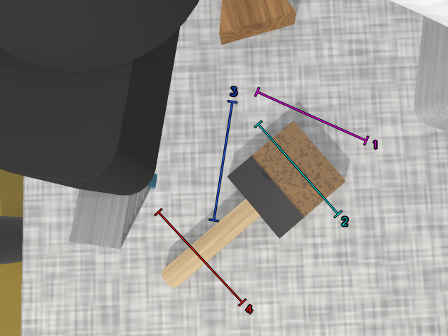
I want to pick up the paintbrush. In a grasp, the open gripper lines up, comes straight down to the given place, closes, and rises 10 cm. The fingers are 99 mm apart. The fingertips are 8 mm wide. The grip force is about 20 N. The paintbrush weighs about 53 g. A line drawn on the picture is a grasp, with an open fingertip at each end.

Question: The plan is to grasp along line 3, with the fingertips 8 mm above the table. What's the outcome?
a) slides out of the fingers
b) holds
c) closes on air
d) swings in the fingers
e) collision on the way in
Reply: e
